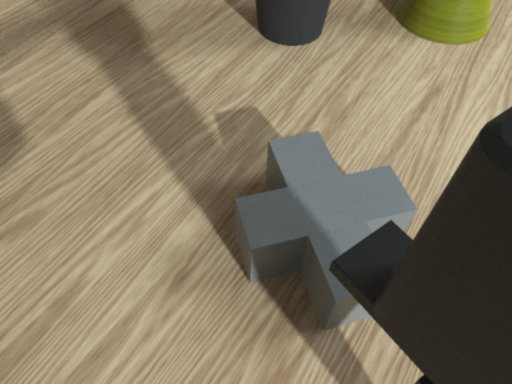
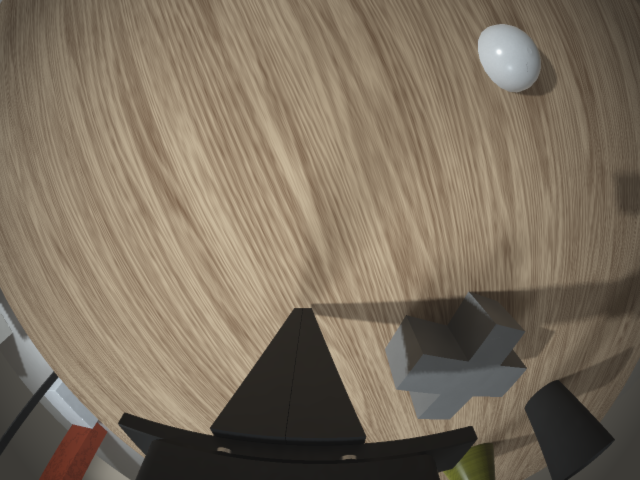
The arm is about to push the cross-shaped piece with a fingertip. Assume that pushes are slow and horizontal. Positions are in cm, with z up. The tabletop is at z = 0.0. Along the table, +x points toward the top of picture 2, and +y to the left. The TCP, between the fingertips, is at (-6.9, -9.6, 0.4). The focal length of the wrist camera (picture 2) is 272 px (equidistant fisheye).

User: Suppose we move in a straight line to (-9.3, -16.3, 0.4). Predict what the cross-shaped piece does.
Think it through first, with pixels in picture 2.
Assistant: The push goes from (303, 312) to (416, 341).
In picture 2, it goes mostly right.
The center of mass is at (460, 361). Projected to the push's height, it's at (453, 349).
The push's line passes through the center of mass.
Pushing right, through the center of mass, slides it with almost no turn.
Answer: It slides along with almost no turn.

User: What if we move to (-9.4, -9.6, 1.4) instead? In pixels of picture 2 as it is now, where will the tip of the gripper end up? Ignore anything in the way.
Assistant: (303, 357)

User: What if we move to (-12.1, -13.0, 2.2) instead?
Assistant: (362, 395)
